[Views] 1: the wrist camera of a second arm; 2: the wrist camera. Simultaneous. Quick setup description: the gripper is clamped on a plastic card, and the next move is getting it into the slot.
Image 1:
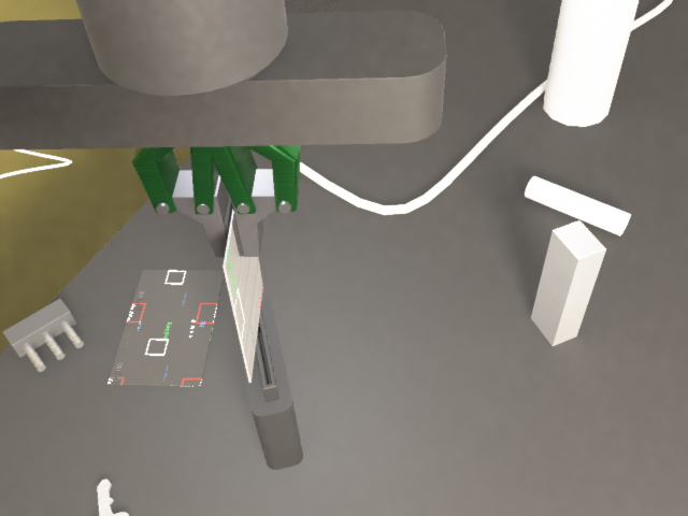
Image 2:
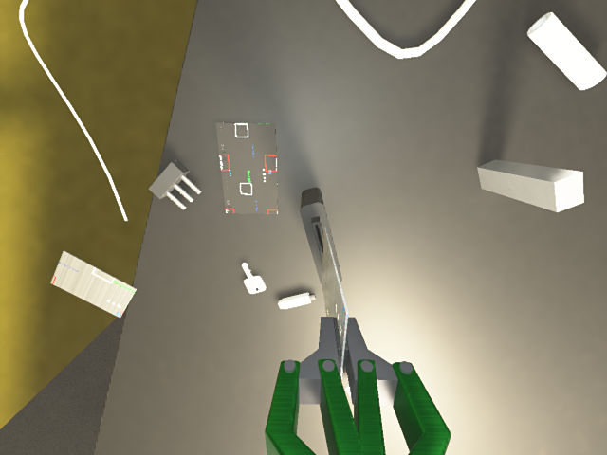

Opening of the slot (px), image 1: (259, 335)
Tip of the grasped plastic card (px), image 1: (256, 332)
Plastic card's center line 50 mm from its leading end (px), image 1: (244, 268)
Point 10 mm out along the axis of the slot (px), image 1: (256, 323)
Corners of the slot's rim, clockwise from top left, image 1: (250, 294), (253, 293), (270, 381), (266, 382)
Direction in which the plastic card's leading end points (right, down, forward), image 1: [0.01, 0.63, 0.78]
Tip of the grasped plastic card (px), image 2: (323, 258)
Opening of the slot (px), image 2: (324, 256)
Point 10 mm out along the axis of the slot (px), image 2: (325, 263)
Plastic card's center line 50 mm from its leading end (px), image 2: (332, 302)
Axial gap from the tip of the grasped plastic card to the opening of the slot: 2.3 mm
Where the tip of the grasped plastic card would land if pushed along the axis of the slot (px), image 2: (323, 256)
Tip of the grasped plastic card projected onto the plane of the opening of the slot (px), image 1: (257, 335)

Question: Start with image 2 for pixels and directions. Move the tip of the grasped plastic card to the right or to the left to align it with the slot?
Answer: Right

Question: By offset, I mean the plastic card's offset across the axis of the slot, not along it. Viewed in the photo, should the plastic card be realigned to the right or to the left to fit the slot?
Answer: Right

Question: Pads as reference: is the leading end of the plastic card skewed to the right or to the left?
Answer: Left

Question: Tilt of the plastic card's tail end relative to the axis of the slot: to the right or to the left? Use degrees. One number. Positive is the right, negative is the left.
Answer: +2

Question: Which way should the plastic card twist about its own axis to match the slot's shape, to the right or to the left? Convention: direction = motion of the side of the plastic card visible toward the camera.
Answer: Left

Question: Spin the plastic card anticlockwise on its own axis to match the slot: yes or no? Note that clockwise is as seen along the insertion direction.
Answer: Yes

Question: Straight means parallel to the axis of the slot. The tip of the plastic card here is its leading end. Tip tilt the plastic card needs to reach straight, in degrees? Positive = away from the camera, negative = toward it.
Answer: +3°

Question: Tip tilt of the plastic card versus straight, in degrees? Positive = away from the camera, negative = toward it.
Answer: -3°

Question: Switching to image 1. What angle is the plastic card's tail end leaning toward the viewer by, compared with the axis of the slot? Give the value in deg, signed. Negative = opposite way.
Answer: +3

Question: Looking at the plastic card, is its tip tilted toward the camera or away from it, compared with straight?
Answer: away

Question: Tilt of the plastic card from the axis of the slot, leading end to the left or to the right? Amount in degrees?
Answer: Left, 2 degrees

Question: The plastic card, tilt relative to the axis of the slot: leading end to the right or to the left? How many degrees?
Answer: Left, 2 degrees
